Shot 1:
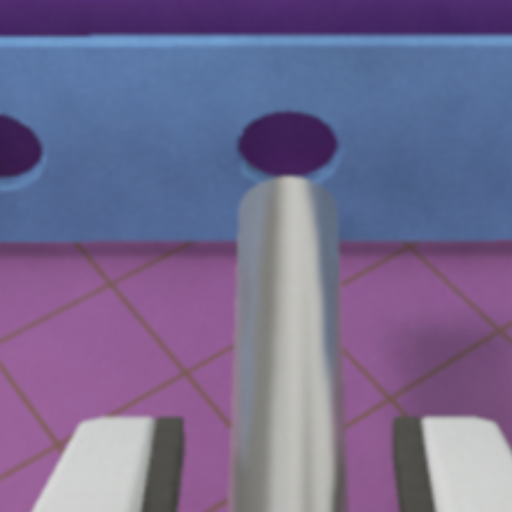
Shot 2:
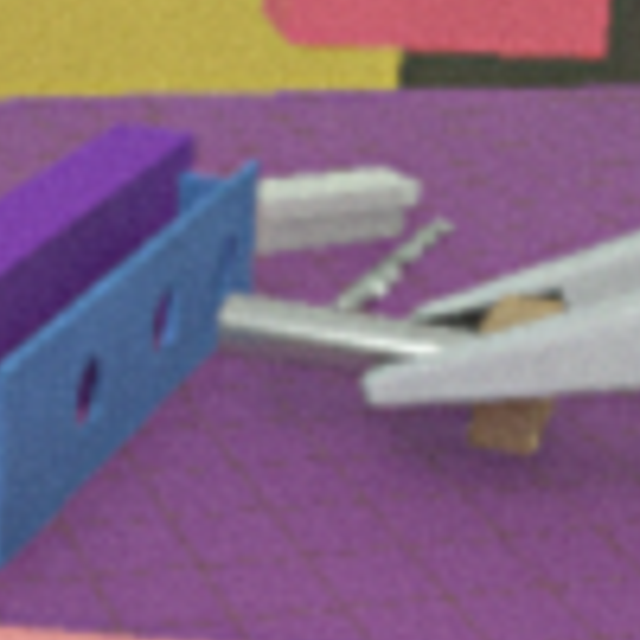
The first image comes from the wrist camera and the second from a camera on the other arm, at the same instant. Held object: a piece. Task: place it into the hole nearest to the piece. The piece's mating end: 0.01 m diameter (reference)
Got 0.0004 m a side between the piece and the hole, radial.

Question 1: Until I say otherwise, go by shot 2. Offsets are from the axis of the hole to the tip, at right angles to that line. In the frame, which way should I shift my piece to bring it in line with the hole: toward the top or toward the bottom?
bottom
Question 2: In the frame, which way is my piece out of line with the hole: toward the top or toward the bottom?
top
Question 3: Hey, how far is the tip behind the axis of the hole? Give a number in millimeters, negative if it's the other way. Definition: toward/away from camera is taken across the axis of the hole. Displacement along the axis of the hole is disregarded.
-1
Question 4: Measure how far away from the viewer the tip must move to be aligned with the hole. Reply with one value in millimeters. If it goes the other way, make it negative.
+1
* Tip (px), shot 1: (288, 212)
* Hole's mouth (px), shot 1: (288, 151)
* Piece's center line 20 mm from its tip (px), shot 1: (288, 369)
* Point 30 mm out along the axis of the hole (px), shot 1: (289, 377)
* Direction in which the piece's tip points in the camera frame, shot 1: [0.00, -0.68, 0.73]
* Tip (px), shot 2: (228, 325)
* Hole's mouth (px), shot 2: (164, 323)
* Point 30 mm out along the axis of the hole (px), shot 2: (347, 355)
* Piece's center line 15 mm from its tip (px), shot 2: (320, 340)
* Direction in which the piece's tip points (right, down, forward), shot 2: [-0.93, -0.16, 0.32]
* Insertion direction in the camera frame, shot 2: [-0.93, -0.17, 0.31]
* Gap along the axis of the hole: 11 mm
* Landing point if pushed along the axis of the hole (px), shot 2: (165, 315)
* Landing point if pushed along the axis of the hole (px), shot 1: (287, 141)
